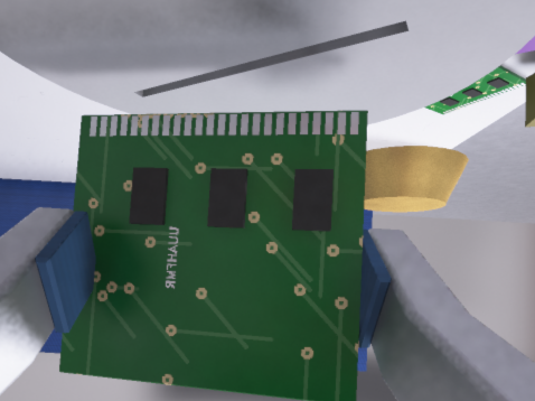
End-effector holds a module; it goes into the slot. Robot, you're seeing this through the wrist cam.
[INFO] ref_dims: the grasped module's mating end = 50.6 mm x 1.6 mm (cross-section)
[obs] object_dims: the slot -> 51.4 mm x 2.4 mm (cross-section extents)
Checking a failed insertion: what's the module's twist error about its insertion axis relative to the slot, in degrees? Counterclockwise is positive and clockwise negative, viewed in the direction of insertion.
-20°

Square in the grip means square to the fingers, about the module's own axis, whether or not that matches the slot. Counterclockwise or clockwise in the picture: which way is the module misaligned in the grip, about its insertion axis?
counterclockwise

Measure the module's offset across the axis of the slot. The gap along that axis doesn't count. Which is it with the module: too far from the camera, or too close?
Too far from the camera, 2.6 mm.

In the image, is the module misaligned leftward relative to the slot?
Yes
